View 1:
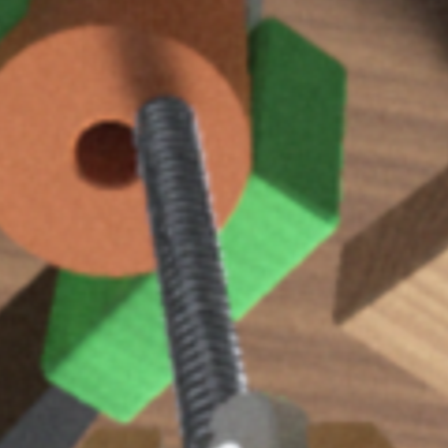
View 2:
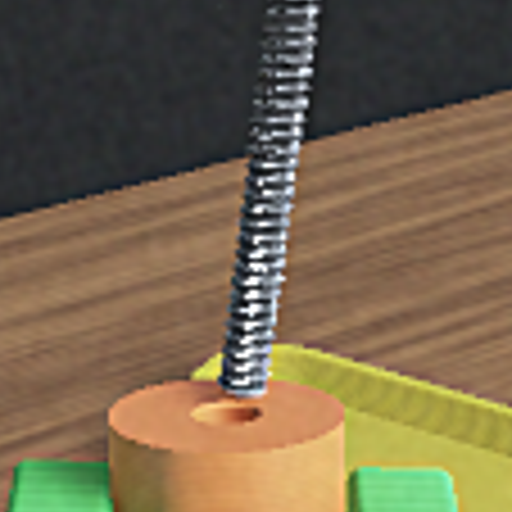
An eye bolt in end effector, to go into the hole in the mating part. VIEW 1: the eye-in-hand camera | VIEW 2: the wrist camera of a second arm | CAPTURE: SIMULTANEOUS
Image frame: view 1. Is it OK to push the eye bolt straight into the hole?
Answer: Not yet. Swing the eye bolt's tail end 6° left and 5° towards the camera, pivoting on its leading end. Shift the eye bolt 3.3 mm left and 2.8 mm away from the camera. Then guide it straight in.
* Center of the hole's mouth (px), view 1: (110, 154)
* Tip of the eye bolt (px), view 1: (164, 119)
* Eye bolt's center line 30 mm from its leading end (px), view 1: (215, 422)
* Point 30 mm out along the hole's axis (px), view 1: (91, 416)
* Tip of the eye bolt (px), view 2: (241, 390)
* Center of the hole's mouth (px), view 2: (226, 412)
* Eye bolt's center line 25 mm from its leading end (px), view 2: (285, 67)
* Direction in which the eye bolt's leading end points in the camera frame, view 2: [-0.12, 0.94, 0.33]
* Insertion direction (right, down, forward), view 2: [0.02, 0.95, 0.31]
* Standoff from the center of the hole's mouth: 0.4 mm
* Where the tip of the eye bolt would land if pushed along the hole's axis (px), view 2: (241, 395)
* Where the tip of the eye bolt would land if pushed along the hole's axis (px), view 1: (164, 116)
